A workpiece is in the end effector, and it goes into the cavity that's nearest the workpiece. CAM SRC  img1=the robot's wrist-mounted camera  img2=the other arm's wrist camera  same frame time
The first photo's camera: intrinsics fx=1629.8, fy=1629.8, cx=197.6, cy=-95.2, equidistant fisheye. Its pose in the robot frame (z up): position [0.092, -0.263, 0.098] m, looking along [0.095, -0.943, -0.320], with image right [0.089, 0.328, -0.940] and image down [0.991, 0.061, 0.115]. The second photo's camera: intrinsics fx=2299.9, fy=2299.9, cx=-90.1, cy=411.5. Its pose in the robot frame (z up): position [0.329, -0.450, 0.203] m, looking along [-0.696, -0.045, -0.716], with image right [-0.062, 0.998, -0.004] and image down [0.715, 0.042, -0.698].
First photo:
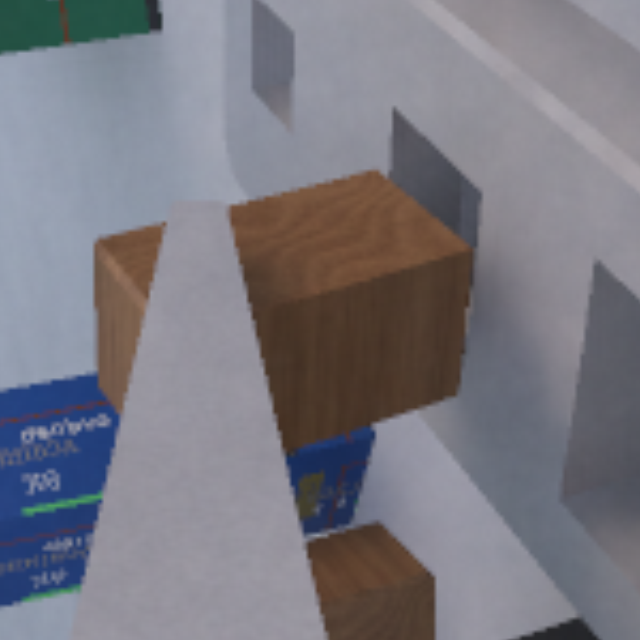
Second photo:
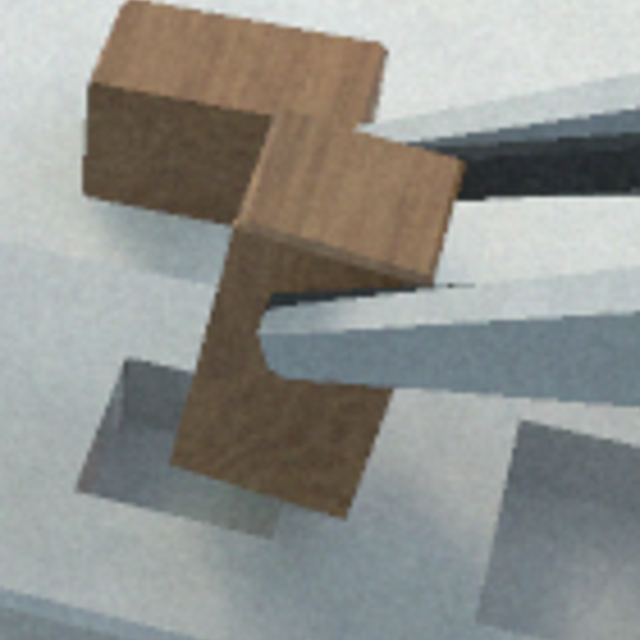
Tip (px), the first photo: [422, 279]
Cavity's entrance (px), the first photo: [429, 229]
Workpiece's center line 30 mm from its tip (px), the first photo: [182, 348]
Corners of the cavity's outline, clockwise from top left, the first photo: [393, 106], [481, 191], [466, 356], [383, 262]
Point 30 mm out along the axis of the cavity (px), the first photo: [189, 278]
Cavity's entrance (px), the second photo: [196, 444]
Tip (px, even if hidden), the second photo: [275, 434]
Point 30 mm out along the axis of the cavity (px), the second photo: [221, 243]
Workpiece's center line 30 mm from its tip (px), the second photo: [339, 235]
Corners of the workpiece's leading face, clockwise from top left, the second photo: [215, 355], [370, 403], [338, 518], [176, 466]
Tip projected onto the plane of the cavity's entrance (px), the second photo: [270, 466]
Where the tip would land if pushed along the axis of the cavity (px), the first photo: [462, 270]
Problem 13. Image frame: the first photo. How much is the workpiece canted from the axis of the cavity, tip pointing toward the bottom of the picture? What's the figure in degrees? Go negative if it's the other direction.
-3
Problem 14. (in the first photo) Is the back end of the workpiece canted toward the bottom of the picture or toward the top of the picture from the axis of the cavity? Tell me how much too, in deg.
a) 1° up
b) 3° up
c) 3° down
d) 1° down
c
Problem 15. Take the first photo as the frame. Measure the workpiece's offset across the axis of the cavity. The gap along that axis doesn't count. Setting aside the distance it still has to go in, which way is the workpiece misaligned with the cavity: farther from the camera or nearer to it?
Nearer
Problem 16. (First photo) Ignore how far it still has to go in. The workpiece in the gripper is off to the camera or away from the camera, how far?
To the camera, 7 mm.
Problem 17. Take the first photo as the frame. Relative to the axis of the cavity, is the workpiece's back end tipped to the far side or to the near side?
Near side
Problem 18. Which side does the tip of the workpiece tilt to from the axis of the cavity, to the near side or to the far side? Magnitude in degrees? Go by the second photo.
Far side, 1°
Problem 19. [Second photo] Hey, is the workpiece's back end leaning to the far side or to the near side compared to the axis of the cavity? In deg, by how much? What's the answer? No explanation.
Near side, 1°
